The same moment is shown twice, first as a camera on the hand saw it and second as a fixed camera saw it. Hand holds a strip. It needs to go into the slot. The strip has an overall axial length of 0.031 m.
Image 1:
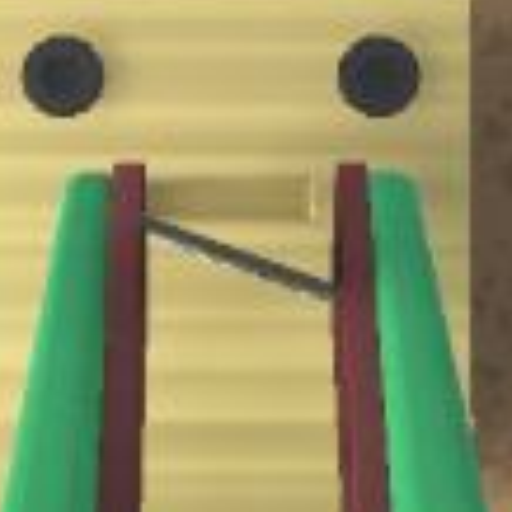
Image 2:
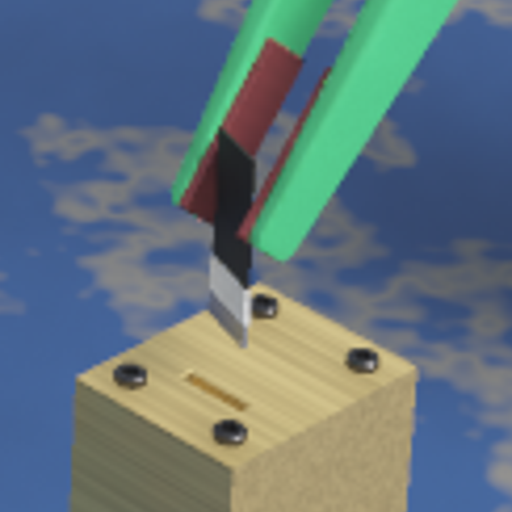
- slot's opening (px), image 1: (216, 199)
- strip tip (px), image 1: (242, 263)
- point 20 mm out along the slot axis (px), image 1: (216, 196)
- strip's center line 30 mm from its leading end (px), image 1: (238, 255)
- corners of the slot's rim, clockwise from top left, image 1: (122, 181), (309, 181), (309, 217), (122, 217)
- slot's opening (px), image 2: (215, 390)
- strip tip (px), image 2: (227, 330)
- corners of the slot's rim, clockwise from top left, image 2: (181, 376), (190, 371), (250, 404), (240, 409)
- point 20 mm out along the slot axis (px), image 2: (222, 269)
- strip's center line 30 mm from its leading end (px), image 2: (237, 149)
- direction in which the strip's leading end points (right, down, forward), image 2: [0.04, 0.91, 0.41]
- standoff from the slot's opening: 7.8 mm
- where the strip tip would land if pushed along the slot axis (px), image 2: (224, 376)
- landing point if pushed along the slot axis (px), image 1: (241, 261)

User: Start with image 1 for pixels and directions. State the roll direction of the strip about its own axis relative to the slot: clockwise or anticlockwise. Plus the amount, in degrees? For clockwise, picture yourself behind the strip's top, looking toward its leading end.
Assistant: clockwise, 20 degrees

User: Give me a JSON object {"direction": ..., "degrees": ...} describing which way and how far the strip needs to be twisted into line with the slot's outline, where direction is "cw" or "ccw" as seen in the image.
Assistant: {"direction": "ccw", "degrees": 20}

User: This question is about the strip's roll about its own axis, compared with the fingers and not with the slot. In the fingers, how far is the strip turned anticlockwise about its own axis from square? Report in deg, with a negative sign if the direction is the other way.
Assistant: -20

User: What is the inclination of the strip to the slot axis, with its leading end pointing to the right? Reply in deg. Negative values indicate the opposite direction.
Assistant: 1

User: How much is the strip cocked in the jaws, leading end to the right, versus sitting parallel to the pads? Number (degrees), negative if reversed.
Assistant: 1

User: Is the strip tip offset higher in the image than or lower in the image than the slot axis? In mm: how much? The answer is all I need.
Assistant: lower, 3.7 mm

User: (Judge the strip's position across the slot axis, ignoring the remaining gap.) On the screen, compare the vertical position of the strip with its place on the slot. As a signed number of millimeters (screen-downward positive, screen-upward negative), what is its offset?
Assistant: +3.7 mm

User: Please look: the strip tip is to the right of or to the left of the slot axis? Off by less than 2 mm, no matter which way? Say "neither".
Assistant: neither

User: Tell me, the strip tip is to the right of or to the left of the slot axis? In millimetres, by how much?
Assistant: right, 1.5 mm

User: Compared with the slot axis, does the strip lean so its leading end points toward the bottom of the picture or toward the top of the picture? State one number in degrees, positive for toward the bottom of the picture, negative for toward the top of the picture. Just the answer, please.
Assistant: 2
